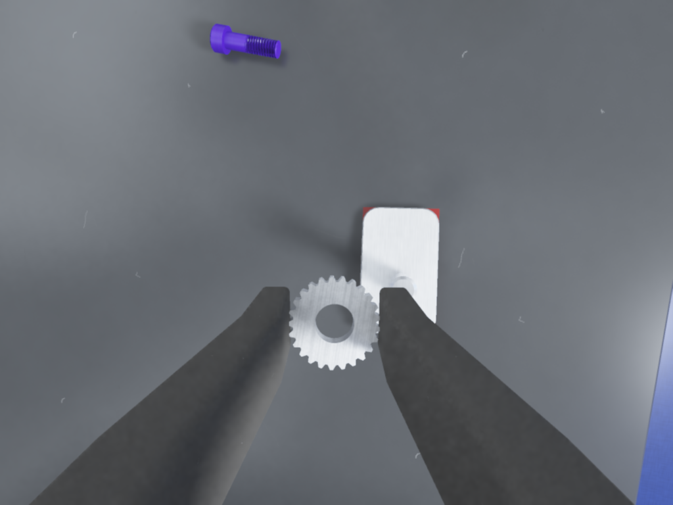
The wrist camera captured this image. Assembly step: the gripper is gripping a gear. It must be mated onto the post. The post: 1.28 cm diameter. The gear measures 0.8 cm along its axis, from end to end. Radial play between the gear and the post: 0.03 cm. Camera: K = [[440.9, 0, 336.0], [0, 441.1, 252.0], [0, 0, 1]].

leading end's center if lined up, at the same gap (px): (407, 298)
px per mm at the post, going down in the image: 2.2
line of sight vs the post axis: 4°
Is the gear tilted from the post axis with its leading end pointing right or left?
left
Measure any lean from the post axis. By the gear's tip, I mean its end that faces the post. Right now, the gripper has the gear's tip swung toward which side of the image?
Left
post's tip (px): (403, 290)
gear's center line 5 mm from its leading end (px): (334, 322)
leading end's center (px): (334, 319)
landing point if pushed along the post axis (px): (347, 306)
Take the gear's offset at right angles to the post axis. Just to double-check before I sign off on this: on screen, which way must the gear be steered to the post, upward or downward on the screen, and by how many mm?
Upward, 8 mm
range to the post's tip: 20.4 cm
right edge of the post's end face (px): (414, 290)
